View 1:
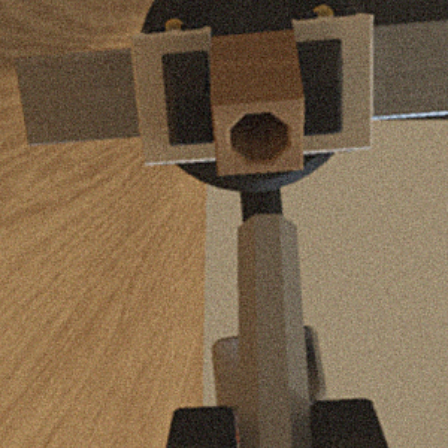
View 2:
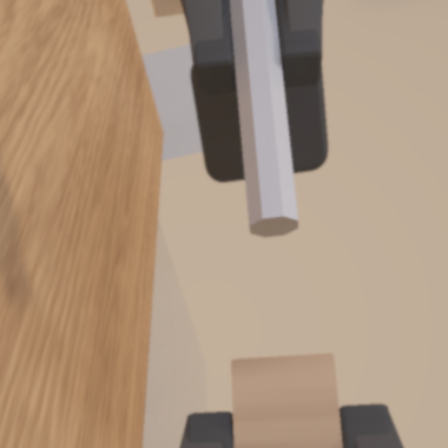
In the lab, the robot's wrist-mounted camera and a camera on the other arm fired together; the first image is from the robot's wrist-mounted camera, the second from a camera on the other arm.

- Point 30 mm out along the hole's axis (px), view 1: [268, 270]
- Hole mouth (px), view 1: [258, 138]
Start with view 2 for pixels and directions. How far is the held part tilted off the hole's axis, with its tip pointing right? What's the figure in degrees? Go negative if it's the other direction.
1.6
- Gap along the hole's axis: 25 mm
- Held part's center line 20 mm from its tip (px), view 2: [263, 121]
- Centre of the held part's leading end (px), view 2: [273, 227]
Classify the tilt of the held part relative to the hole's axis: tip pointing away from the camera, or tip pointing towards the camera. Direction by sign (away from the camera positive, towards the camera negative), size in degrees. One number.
4.1
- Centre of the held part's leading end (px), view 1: [267, 234]
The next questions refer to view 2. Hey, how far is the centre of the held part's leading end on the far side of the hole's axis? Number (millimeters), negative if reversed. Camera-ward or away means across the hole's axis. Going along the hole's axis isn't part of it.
2
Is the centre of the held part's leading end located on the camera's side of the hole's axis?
No
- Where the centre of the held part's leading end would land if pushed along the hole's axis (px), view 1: [258, 130]
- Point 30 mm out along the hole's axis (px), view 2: [271, 194]
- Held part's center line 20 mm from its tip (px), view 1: [271, 354]
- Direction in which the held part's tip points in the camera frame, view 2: [0.07, 0.97, -0.23]
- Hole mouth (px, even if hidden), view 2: [282, 367]
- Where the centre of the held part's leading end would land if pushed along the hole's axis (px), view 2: [283, 369]
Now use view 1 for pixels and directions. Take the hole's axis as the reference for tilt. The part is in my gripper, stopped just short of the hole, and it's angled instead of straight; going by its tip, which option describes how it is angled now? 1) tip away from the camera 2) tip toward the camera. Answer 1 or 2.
2
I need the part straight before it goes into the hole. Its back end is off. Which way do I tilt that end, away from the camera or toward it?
Toward the camera.
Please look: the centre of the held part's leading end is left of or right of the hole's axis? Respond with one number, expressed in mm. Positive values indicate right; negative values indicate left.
0
